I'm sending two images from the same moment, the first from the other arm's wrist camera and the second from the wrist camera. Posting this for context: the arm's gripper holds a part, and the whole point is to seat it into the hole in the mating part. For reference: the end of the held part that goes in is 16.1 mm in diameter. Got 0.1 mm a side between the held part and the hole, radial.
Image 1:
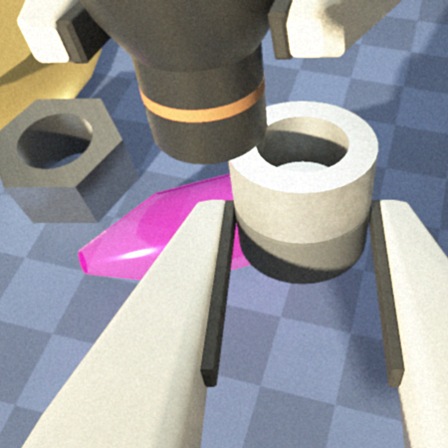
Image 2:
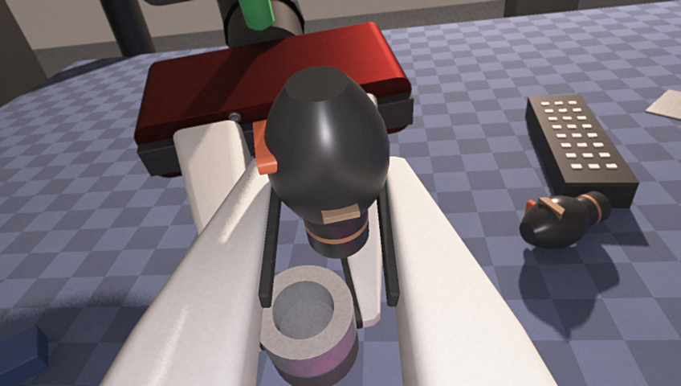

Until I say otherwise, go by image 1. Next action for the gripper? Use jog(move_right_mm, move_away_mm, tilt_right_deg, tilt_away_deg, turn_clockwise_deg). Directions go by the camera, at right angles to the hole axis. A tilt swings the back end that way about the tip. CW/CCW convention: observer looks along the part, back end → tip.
jog(14.1, 11.3, 1, 0, 0)
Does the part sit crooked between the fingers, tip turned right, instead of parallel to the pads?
No
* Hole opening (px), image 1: [302, 142]
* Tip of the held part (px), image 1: [211, 130]
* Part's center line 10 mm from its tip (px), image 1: [200, 65]
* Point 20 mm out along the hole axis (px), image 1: [302, 30]
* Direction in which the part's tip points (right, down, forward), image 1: [0.01, 0.68, 0.73]
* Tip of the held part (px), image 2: [338, 234]
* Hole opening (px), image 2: [302, 308]
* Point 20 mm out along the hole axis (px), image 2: [288, 267]
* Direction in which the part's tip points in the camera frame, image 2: [0.08, 0.67, 0.74]
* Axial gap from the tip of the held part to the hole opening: 11.3 mm
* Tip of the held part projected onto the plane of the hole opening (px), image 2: [342, 258]
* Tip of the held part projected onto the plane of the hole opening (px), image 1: [220, 190]
